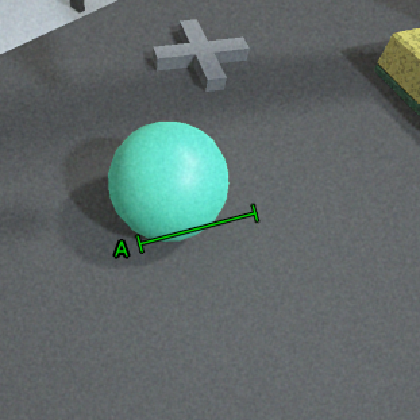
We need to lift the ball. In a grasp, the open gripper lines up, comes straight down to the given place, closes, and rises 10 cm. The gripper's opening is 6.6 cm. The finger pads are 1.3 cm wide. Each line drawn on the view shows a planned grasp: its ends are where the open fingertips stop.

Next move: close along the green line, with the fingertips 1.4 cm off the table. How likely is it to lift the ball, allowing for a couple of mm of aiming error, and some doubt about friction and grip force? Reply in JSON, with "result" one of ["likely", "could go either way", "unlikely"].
{"result": "unlikely"}
